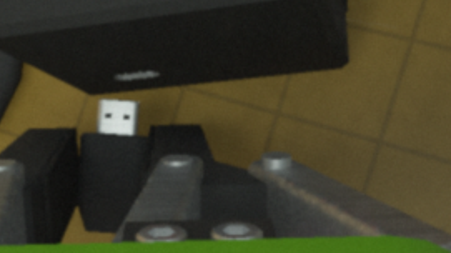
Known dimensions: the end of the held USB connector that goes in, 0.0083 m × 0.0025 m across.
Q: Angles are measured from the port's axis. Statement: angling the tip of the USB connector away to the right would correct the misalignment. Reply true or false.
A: false

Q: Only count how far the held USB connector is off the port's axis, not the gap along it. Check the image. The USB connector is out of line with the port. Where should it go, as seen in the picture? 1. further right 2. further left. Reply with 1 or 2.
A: 1

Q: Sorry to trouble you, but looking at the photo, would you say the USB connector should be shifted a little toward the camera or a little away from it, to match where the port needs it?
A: away

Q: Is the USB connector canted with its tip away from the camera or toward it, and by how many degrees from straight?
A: Tip toward the camera, 4.8°

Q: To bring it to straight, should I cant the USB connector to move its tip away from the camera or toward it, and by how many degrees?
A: Tip away from the camera, 4.8°
